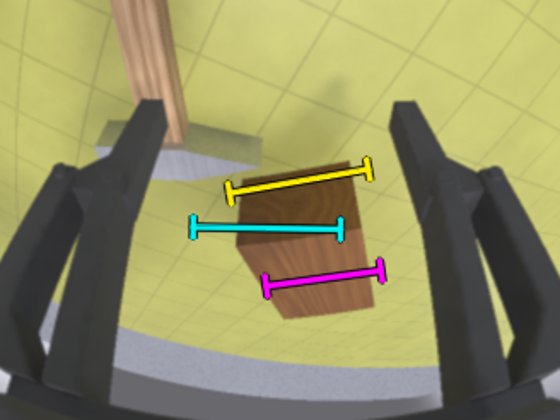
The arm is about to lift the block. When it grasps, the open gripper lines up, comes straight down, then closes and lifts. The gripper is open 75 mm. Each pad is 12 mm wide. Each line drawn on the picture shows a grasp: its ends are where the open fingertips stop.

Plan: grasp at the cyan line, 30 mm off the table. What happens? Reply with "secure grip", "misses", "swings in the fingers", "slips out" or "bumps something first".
bumps something first
